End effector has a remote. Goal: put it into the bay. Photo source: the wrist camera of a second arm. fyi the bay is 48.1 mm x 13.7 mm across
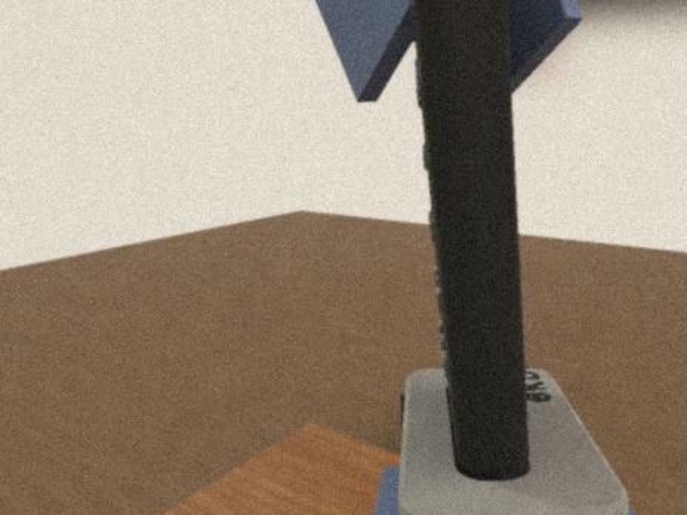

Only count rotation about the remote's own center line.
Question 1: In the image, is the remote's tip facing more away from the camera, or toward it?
away
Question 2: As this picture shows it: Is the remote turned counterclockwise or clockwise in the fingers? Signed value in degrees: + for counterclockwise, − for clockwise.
-32
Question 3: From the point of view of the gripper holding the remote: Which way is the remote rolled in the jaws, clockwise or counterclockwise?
clockwise
